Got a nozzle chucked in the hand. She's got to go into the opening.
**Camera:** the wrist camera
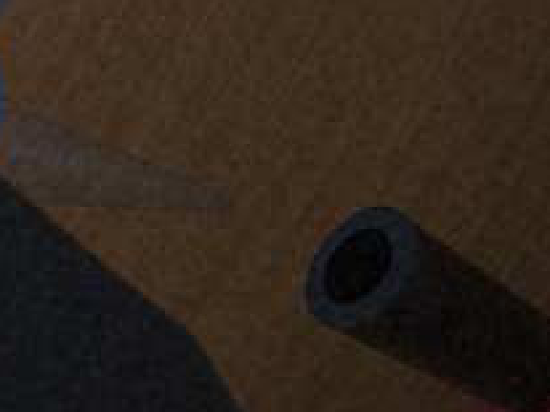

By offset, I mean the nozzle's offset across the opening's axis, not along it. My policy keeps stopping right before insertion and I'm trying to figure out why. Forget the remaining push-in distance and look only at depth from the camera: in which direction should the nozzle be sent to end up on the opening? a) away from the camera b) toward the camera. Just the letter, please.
a
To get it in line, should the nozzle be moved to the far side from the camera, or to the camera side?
To the far side from the camera, 4 mm.
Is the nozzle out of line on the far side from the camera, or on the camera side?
On the camera side, 4 mm.
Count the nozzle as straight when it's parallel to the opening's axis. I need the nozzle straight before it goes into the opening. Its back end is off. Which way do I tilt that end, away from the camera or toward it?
Away from the camera.
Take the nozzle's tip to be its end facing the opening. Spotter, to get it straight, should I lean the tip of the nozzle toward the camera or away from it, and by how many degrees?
Toward the camera, 18°
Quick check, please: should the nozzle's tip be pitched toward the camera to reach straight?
Yes
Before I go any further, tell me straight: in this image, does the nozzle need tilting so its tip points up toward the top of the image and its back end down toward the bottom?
No
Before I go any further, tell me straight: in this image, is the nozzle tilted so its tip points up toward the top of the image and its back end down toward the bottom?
Yes
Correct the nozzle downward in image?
No
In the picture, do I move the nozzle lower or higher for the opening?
Move it higher in the picture.
